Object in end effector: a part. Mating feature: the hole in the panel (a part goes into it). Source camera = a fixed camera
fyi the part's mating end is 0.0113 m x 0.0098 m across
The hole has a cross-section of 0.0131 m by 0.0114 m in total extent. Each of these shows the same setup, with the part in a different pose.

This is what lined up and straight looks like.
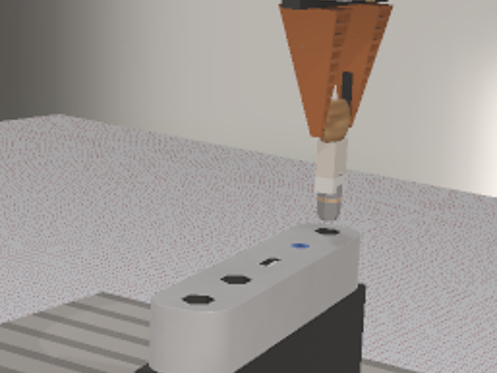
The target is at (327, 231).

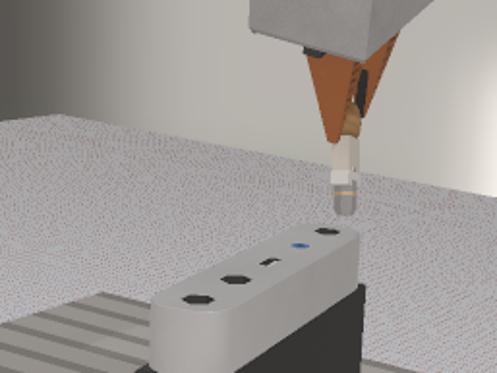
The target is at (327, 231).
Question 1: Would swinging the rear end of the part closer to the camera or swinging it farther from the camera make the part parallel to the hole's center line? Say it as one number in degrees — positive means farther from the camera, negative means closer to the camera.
-19

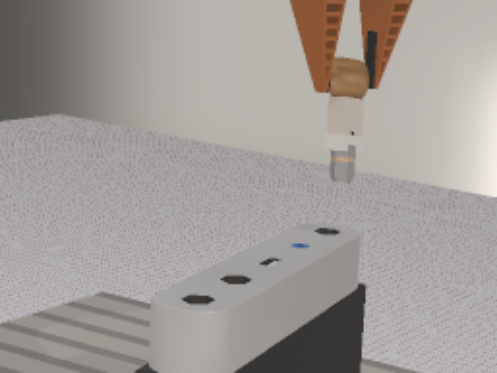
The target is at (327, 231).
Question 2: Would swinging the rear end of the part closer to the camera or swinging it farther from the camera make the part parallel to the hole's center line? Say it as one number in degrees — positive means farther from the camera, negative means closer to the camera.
-12

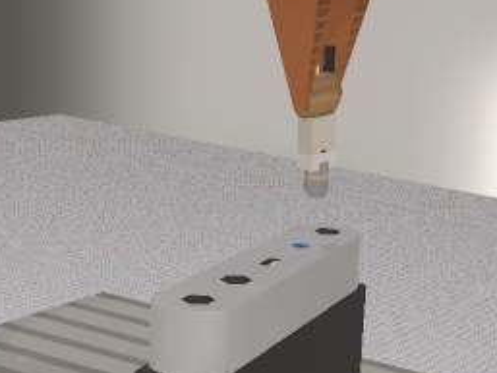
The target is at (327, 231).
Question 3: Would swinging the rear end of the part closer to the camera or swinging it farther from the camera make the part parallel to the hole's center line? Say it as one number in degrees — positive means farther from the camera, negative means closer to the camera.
5

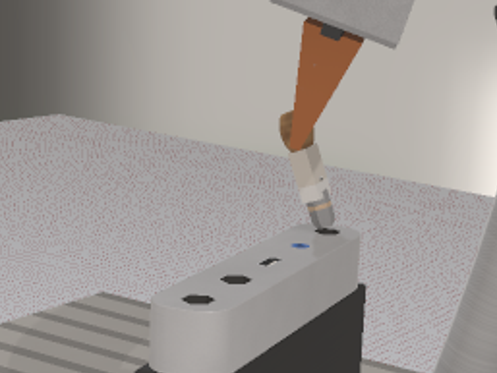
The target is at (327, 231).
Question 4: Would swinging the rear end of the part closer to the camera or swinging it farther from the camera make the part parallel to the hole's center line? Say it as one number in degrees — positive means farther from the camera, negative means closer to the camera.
-4

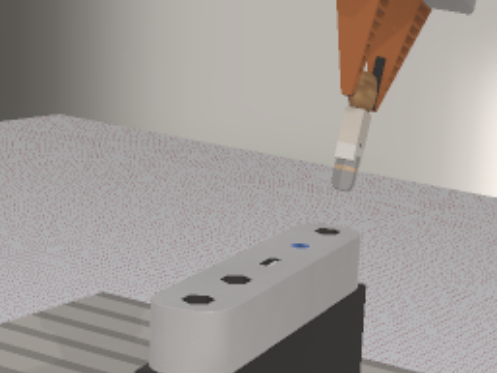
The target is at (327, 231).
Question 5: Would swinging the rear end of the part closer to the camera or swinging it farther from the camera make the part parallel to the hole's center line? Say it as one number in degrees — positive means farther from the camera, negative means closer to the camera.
-17

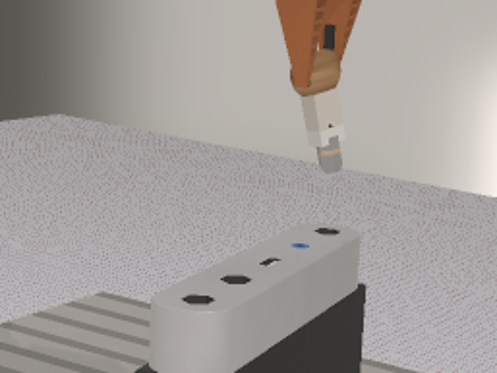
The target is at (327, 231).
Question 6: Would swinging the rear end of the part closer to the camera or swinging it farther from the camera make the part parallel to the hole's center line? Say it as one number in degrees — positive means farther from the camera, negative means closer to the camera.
4

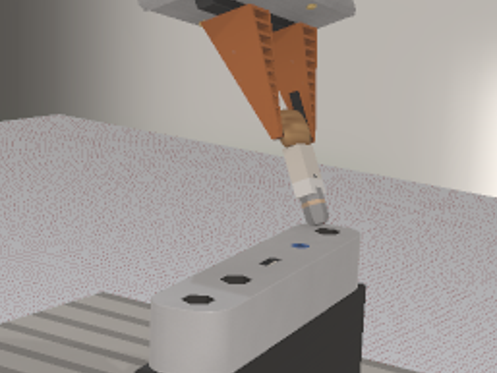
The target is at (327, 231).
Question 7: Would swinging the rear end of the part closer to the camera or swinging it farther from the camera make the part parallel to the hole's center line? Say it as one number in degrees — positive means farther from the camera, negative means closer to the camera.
-21
